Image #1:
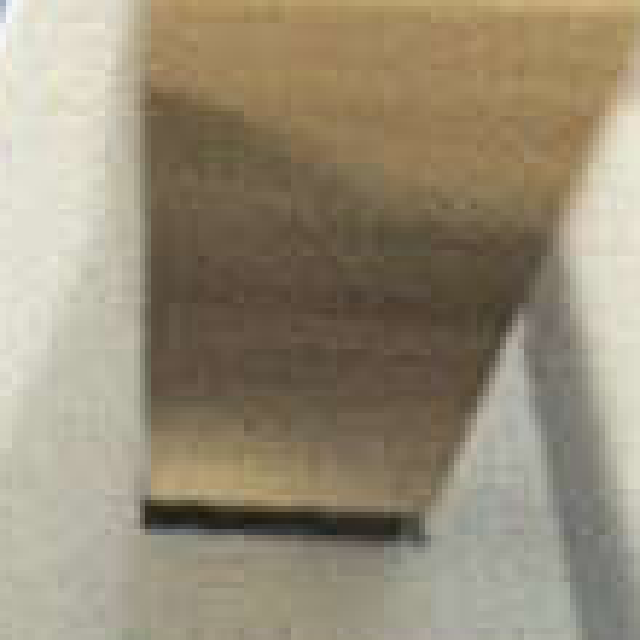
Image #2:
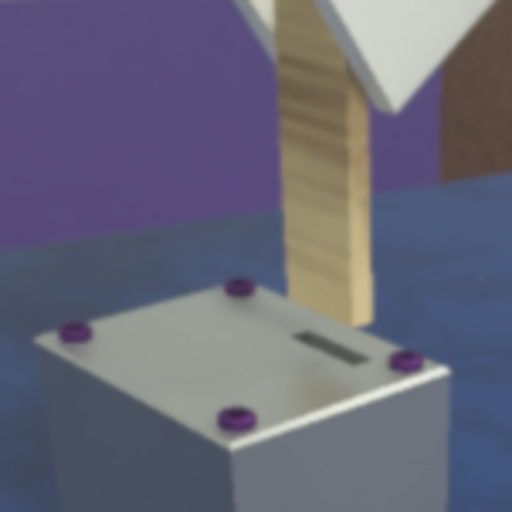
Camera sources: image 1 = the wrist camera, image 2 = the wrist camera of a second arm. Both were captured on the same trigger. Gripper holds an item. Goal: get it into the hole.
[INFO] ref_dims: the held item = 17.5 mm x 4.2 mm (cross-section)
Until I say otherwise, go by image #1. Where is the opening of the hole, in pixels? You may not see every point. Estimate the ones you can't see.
(282, 500)
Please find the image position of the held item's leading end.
(288, 471)
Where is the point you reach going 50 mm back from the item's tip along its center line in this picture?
(353, 148)
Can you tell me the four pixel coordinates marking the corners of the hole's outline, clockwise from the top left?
(141, 455), (424, 469), (426, 545), (138, 530)
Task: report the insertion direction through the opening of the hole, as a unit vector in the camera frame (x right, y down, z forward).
[0.04, 0.50, 0.87]
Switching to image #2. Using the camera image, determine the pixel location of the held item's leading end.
(329, 311)
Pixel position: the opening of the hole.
(330, 347)
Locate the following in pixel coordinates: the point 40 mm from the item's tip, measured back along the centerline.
(321, 66)
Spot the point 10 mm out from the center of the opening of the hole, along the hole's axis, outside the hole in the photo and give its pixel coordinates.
(328, 293)
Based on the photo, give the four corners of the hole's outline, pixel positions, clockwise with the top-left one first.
(288, 336), (308, 330), (373, 359), (353, 366)
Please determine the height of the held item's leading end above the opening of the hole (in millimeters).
7 mm
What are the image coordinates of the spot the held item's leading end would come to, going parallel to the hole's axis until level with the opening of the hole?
(330, 347)
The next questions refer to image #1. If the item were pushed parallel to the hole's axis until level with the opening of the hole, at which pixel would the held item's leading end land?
(282, 500)
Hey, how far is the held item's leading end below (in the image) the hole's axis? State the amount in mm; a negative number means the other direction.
0
